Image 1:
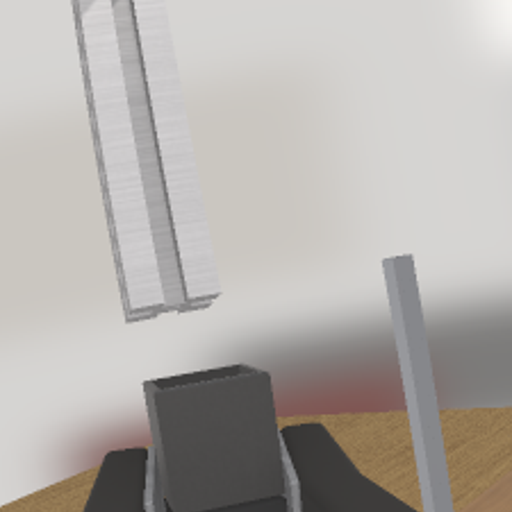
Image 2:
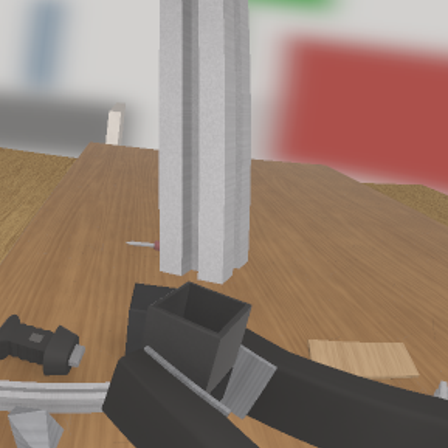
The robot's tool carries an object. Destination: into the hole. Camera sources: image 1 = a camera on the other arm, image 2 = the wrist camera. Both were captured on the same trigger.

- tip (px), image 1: [171, 308]
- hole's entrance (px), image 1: [202, 376]
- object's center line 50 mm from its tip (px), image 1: [123, 48]
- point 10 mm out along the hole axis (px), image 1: [193, 319]
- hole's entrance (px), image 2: [202, 305]
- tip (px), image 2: [205, 266]
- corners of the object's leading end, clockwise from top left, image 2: [159, 271], [192, 251], [247, 260], [222, 284]
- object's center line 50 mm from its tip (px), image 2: [206, 44]
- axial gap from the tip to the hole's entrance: 1.25 cm
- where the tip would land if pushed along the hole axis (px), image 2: [195, 311]
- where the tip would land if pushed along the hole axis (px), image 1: [182, 379]

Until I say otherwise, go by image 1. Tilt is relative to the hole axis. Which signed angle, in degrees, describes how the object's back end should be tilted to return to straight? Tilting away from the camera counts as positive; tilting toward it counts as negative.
-10°

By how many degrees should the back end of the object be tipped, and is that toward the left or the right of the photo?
3°, toward the right.

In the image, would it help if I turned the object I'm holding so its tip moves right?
No

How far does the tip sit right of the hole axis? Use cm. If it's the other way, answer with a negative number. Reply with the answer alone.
-0.34

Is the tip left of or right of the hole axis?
left

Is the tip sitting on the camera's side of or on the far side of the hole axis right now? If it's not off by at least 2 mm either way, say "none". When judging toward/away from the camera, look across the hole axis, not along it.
none
